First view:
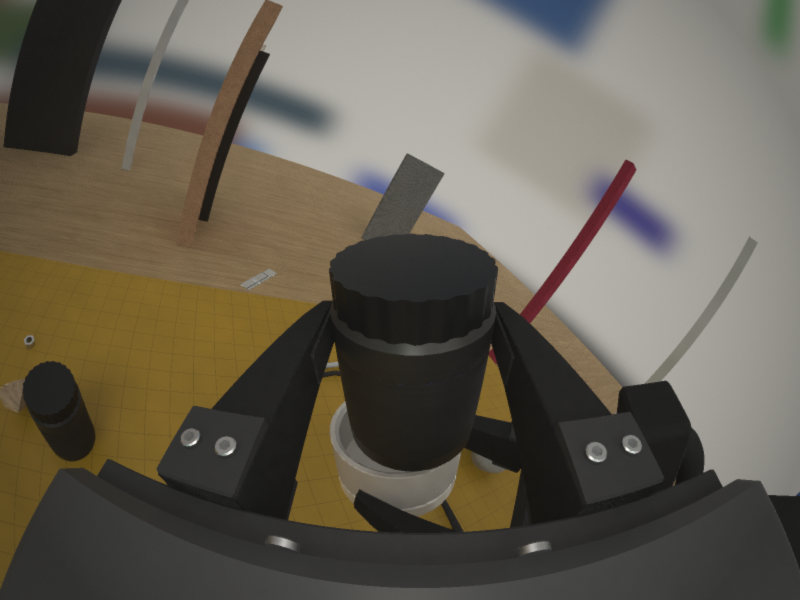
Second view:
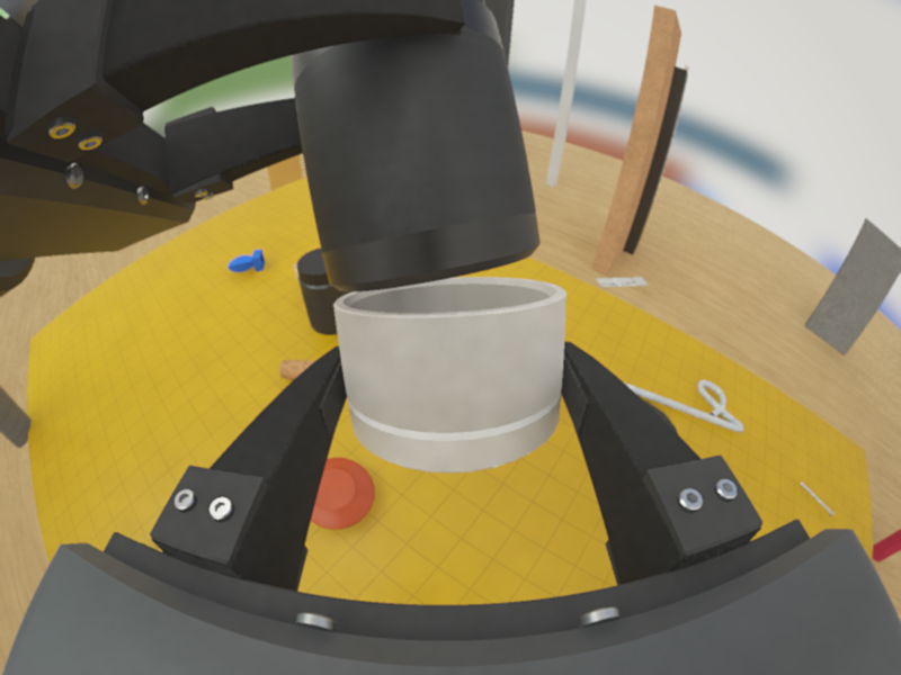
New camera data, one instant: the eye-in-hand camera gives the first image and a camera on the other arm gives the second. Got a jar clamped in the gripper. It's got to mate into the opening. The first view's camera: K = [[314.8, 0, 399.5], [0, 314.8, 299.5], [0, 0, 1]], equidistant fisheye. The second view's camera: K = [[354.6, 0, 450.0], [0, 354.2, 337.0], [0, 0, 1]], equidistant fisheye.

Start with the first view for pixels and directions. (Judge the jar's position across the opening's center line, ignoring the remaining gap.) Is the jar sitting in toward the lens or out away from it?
in

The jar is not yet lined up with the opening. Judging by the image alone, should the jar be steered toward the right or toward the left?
Toward the left

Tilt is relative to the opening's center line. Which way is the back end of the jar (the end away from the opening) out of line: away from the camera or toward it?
Toward it

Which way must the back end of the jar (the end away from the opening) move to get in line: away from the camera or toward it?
Away from the camera

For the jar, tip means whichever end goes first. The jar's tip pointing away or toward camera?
away
